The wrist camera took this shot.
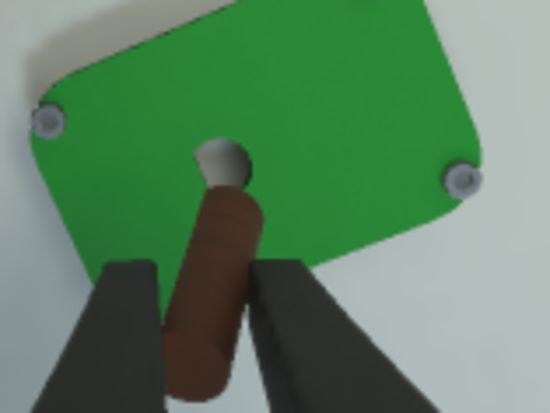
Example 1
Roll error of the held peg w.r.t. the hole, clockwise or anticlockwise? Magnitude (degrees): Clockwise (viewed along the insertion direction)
clockwise, 22°
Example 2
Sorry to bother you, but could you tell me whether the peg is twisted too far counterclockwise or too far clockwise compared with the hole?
Clockwise
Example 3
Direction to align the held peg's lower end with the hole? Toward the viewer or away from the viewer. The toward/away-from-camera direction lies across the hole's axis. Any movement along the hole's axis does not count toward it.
away
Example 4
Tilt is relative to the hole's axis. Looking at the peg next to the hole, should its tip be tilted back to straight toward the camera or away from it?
Its tip should be tilted back away from the camera.
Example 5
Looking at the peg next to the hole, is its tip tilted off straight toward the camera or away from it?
Its tip is tilted off toward the camera.
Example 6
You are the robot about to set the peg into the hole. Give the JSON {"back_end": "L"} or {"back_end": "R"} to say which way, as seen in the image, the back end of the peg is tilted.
{"back_end": "L"}
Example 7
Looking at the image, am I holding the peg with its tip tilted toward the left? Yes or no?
No
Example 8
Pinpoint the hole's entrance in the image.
[220, 169]
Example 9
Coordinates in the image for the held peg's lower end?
[227, 216]
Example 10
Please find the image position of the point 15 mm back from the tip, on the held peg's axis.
[208, 285]
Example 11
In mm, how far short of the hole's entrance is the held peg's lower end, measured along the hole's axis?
41.1 mm
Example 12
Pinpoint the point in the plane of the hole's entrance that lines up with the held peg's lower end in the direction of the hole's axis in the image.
[206, 140]
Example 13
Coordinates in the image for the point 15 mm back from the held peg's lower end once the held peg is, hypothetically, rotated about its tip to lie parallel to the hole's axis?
[238, 256]
